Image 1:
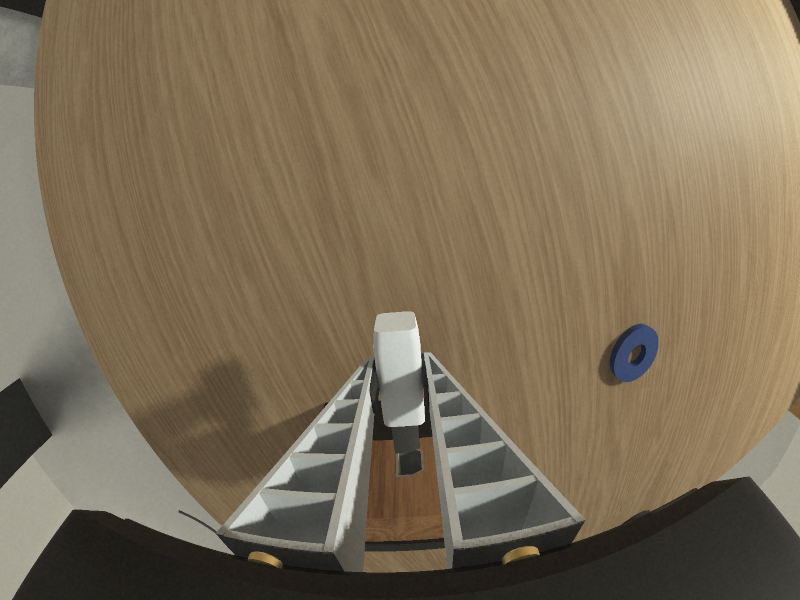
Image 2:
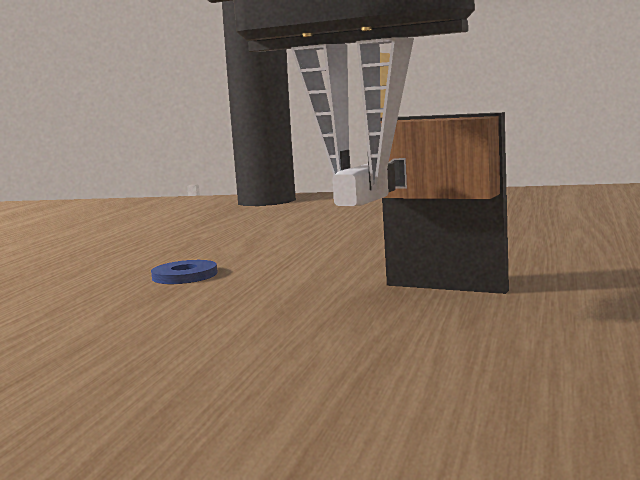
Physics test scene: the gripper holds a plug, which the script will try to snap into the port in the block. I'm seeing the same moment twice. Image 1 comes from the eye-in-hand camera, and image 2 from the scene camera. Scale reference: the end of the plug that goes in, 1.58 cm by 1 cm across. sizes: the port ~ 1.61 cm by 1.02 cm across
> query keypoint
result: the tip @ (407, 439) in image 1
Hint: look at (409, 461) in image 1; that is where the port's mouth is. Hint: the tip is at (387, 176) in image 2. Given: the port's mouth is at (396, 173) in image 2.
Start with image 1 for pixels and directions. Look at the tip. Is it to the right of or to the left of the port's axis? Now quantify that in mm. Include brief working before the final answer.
Tip at (407, 439), port at (409, 461)
Gap along the axis ≈ 13.6 mm
Pushed straight in, it lands at (409, 461)
Its miss has a component of 0.0 px to the left
Scale that way ≈ 2.27 px/mm
Offset = 0.0 / 2.27 = 0.0 mm
Answer: 0.0 mm

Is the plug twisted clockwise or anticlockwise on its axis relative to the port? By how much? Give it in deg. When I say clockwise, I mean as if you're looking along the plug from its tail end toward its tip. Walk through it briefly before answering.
Across its tip, its midline runs from (395, 440) to (419, 439)
Matched to the port, that would run from (395, 440) to (419, 439)
So it's rolled about 0°
Answer: 0 deg
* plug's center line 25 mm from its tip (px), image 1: (402, 392)
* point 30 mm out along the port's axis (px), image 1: (404, 410)
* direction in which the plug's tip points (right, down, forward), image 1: [0.09, 0.95, 0.31]
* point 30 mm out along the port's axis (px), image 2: (375, 180)
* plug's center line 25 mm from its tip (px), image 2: (368, 182)
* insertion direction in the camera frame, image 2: [0.49, -0.20, 0.85]
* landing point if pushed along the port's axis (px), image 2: (396, 173)
